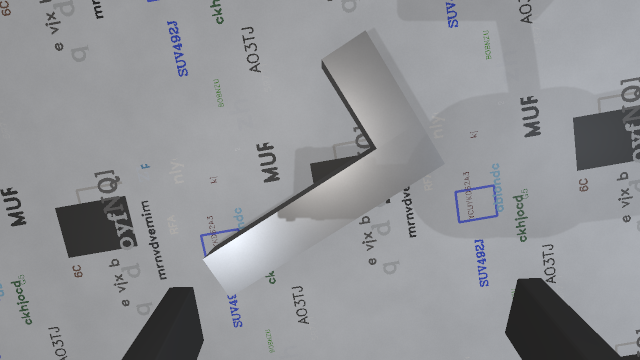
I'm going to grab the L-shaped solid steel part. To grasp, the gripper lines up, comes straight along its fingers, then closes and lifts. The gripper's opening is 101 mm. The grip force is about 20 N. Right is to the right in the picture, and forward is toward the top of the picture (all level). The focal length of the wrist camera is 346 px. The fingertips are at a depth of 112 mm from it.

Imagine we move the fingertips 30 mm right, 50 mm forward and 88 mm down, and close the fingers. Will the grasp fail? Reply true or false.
true
